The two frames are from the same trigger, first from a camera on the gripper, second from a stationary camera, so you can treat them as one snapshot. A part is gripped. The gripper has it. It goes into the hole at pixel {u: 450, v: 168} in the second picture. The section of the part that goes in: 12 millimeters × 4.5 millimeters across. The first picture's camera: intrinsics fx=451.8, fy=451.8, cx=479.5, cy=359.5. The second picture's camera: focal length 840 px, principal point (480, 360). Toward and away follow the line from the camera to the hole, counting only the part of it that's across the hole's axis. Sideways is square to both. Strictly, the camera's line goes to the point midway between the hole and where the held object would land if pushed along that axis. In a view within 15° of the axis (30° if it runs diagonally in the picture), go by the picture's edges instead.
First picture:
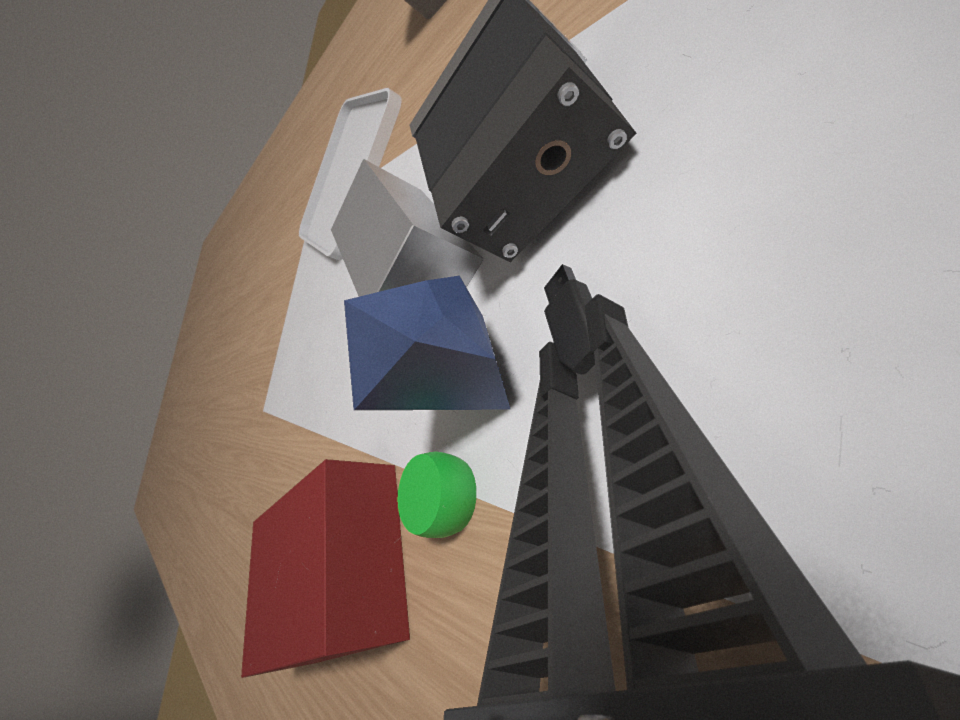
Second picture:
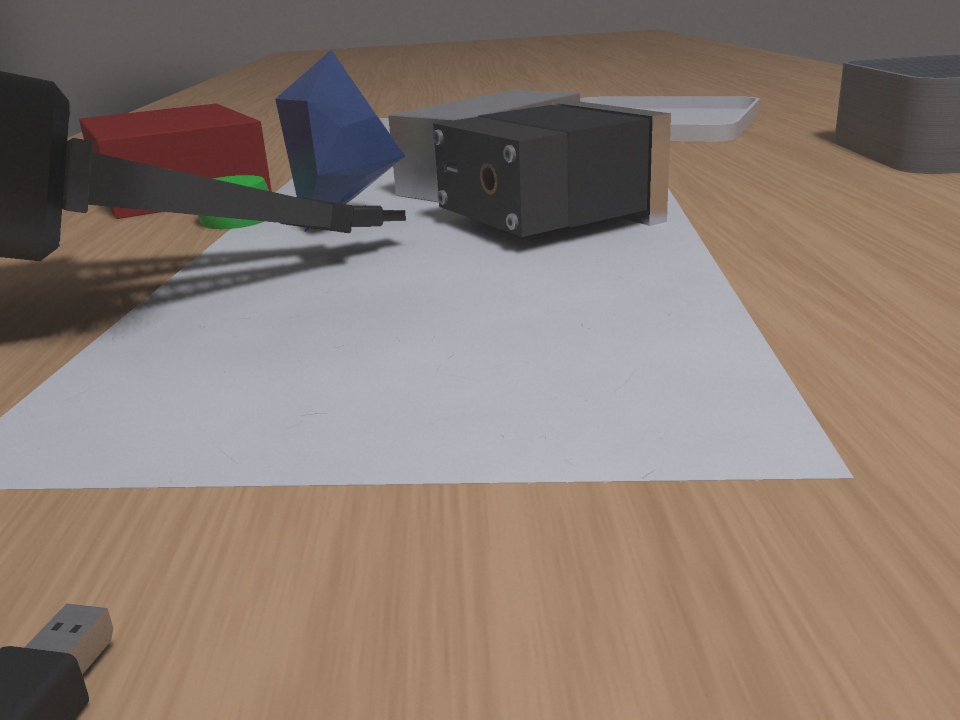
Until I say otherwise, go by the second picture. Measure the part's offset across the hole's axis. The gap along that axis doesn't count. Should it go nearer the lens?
No
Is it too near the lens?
Yes
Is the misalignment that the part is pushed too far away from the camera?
No
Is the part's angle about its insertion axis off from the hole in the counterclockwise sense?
Yes.
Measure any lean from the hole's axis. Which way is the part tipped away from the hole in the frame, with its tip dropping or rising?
dropping
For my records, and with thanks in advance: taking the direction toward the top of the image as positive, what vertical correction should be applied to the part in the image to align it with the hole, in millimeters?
+16 mm
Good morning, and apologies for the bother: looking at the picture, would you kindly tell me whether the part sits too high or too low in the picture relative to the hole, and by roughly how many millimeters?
Too low, by 16 mm
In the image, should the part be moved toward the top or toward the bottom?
Top
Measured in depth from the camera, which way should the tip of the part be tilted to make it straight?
Toward the camera
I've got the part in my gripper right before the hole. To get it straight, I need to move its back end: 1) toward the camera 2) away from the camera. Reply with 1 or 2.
2
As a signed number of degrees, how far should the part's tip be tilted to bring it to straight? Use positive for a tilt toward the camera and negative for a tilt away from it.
+5°
